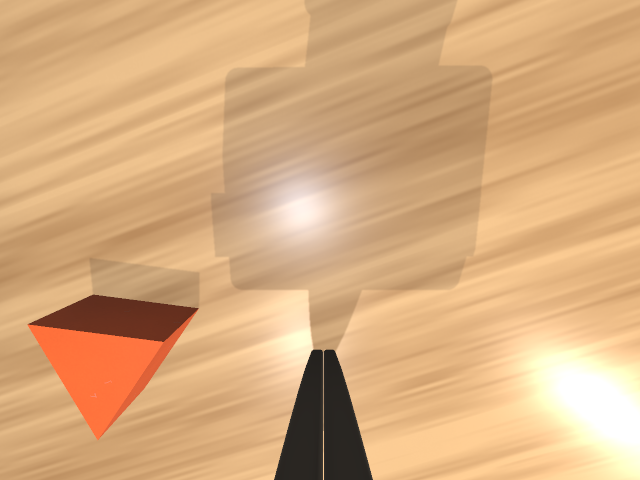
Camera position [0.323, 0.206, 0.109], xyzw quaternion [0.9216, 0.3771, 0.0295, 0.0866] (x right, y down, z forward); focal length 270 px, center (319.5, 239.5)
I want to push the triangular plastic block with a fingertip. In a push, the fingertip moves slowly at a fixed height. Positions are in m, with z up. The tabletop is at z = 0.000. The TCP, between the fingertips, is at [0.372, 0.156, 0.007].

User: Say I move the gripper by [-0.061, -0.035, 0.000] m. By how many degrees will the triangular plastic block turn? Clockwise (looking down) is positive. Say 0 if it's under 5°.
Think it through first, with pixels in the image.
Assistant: The push goes from [323, 359] to [159, 319].
In the image, it goes mostly left.
The center of mass is at [124, 348]. Projected to the push's height, it's at [135, 339].
The push's line passes above the center of mass.
Pushing left, above the center of mass, turns it counterclockwise.
Answer: -35
